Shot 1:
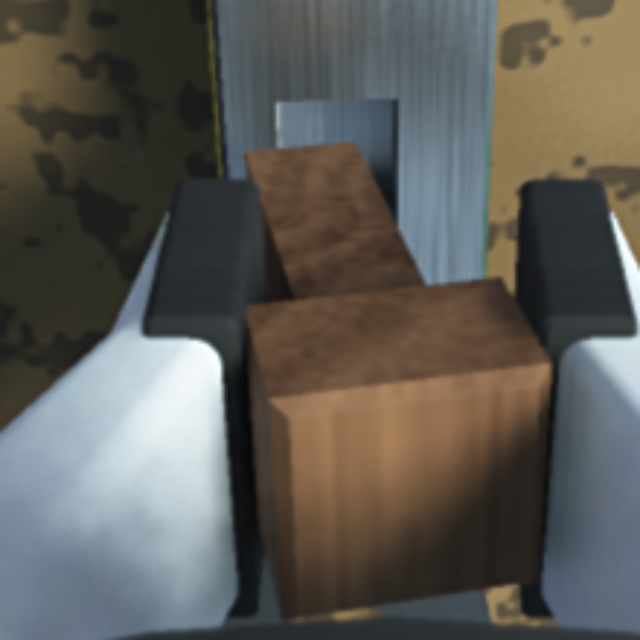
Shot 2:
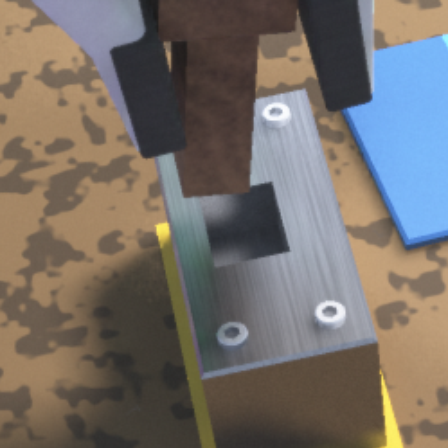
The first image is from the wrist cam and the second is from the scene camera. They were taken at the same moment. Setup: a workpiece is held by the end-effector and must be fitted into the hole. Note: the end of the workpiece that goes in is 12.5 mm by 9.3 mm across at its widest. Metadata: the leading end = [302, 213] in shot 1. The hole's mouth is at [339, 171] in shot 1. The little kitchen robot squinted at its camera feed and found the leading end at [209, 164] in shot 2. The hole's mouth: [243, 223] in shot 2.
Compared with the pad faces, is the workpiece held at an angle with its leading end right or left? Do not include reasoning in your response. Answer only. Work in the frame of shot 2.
left
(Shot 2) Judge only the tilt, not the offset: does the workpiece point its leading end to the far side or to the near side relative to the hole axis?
near side
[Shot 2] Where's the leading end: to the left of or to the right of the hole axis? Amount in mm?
left, 3.4 mm
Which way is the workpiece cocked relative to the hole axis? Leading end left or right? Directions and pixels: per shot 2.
left
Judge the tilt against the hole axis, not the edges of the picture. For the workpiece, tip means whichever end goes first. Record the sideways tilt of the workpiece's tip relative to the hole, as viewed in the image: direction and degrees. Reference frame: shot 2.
Left, 9°
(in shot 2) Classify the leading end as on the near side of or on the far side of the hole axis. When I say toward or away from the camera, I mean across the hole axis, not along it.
far side
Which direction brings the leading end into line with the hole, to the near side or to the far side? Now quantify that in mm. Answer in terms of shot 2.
near side, 1.7 mm
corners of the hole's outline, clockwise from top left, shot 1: [275, 101], [399, 98], [398, 237], [282, 240]
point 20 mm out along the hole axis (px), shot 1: [345, 284]
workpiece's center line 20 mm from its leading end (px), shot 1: [349, 333]
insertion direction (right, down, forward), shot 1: [-0.05, -0.56, 0.83]
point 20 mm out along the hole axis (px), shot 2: [227, 123]
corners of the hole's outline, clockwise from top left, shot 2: [198, 197], [272, 181], [290, 251], [214, 267]
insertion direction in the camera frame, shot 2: [0.11, 0.56, 0.82]
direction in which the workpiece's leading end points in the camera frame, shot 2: [-0.05, 0.61, 0.79]
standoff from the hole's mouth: 11.2 mm
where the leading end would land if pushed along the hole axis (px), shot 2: [219, 219]
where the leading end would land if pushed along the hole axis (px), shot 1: [301, 154]
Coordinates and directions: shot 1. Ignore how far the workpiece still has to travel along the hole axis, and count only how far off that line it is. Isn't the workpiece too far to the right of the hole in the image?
No
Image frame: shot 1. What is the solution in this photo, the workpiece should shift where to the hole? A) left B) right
B
